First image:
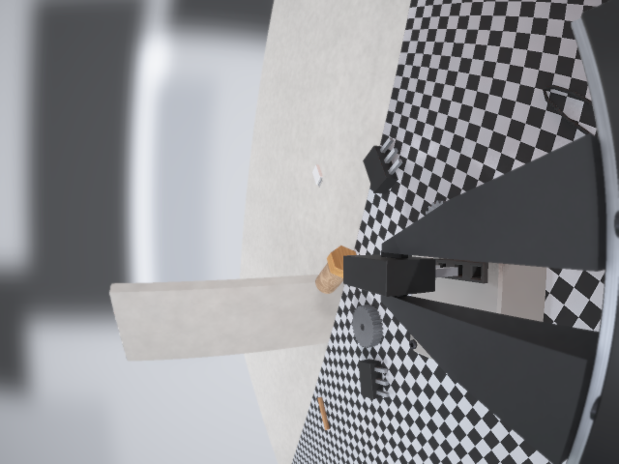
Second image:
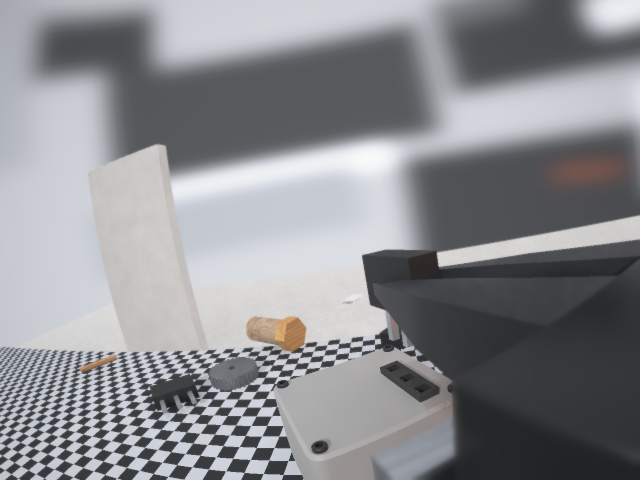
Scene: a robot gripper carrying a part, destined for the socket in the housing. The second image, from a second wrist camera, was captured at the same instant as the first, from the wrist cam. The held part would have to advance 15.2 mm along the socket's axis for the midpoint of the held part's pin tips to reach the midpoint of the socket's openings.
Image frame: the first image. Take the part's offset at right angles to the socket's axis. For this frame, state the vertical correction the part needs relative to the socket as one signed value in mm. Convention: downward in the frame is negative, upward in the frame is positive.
-1.7 mm

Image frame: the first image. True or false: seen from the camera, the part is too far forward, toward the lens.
True

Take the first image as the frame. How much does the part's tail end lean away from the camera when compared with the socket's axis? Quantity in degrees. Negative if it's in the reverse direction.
+3

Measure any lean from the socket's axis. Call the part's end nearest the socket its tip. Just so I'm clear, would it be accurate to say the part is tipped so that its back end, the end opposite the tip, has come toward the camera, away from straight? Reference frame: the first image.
No

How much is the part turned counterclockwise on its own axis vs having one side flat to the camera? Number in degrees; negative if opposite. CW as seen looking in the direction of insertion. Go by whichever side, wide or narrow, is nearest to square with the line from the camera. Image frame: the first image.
-7

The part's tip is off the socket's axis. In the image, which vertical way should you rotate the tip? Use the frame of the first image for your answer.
Up

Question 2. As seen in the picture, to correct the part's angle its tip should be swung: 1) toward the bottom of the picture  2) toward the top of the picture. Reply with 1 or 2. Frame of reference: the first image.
2
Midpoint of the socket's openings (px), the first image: [457, 270]
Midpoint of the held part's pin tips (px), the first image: [437, 269]
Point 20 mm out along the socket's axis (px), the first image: [428, 273]
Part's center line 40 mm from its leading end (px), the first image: [362, 273]
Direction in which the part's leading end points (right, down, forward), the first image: [0.94, 0.00, 0.34]
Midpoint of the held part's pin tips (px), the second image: [408, 345]
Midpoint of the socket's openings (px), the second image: [407, 376]
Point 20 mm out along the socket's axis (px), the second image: [402, 335]
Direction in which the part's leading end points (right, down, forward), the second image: [0.18, 0.98, 0.07]
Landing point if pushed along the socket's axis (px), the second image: [412, 375]
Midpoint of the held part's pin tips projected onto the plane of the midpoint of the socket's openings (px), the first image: [459, 266]
